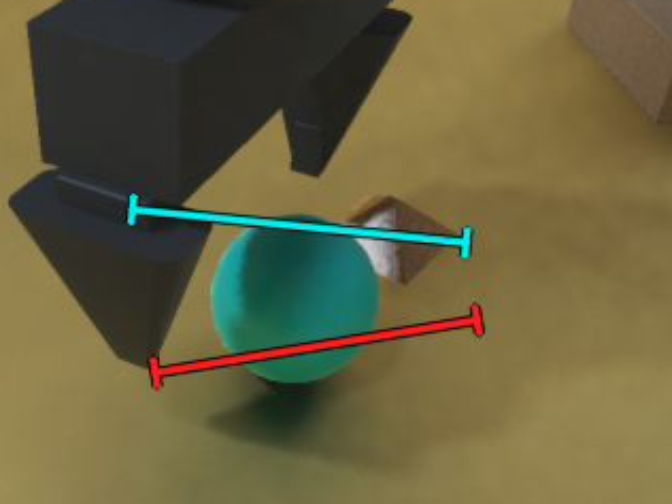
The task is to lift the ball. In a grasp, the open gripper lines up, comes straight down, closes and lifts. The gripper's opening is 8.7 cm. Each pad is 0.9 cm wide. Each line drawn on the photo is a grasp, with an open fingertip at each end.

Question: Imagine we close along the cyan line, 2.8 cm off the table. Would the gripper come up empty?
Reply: Yes
